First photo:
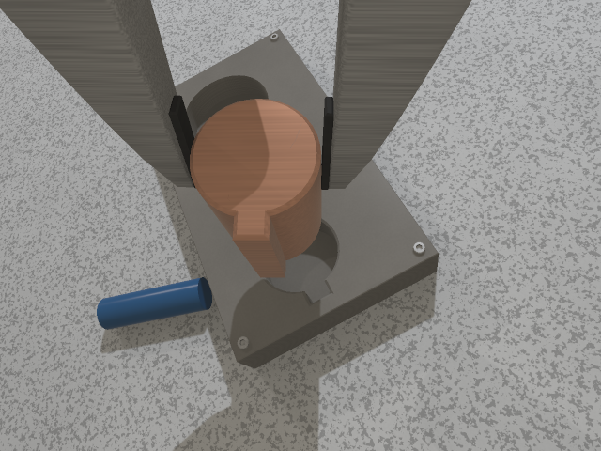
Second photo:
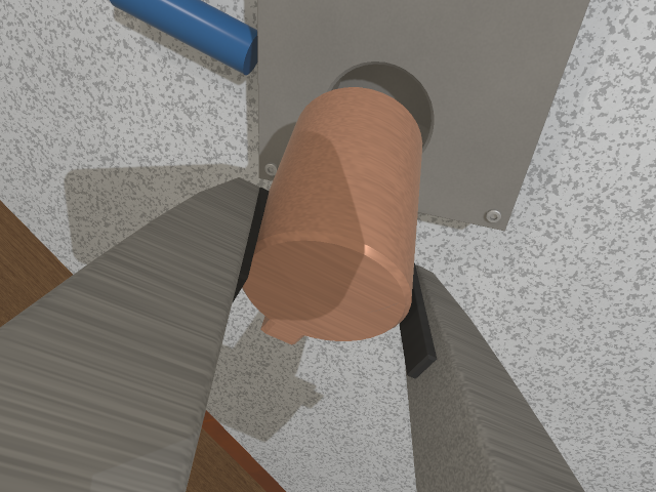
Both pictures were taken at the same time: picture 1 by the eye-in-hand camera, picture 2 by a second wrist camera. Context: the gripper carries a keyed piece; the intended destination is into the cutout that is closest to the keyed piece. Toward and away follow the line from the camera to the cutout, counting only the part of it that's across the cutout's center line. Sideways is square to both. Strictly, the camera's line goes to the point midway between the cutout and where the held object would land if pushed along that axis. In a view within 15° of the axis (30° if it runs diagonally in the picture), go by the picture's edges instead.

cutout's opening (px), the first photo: (297, 252)
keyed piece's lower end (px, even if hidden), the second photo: (357, 144)
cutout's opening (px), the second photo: (375, 121)

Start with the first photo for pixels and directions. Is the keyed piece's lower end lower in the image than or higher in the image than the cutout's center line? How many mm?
higher, 3 mm

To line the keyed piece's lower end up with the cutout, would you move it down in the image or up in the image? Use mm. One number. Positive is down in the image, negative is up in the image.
3
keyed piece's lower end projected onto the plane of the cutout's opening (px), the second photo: (377, 111)

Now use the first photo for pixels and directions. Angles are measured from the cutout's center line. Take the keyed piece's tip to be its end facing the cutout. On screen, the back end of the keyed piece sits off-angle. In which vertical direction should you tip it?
Up
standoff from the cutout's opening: 28 mm
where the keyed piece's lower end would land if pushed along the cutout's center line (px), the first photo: (294, 246)
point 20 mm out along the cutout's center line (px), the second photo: (362, 144)
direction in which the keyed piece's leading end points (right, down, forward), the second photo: [0.18, -0.73, 0.66]
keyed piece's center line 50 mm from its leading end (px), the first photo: (255, 158)

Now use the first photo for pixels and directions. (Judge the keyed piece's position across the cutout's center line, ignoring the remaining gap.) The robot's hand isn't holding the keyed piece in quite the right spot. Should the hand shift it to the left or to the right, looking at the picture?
It should shift it to the right.

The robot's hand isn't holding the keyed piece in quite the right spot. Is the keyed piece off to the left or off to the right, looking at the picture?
It's off to the left.
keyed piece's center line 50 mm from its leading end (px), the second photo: (324, 286)
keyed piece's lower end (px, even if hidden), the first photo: (275, 217)

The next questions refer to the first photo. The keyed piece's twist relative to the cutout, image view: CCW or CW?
CW
